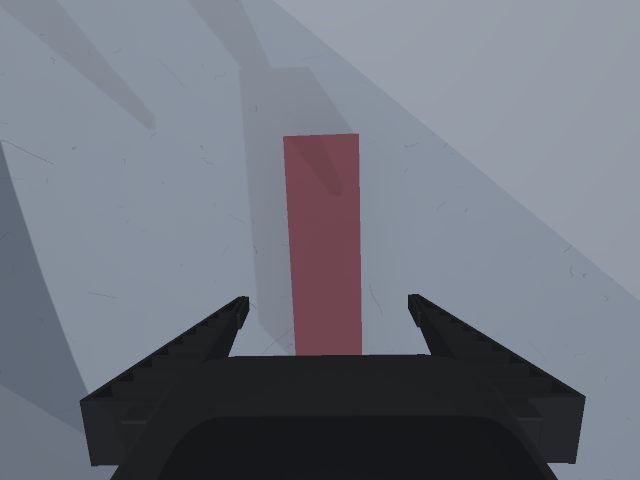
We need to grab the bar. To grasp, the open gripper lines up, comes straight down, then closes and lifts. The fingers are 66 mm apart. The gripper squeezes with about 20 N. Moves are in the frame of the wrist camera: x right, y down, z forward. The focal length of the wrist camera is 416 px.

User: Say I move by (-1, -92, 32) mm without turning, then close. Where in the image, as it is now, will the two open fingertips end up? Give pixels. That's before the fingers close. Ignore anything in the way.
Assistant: (258, 107) and (391, 104)

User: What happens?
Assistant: The fingers miss it, and close on air.

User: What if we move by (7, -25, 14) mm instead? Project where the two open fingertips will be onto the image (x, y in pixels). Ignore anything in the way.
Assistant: (269, 242) and (416, 240)

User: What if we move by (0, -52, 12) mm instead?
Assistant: (255, 182) and (402, 180)

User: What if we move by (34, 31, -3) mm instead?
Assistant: (330, 378) and (491, 377)

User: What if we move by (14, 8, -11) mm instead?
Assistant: (280, 328) and (450, 326)
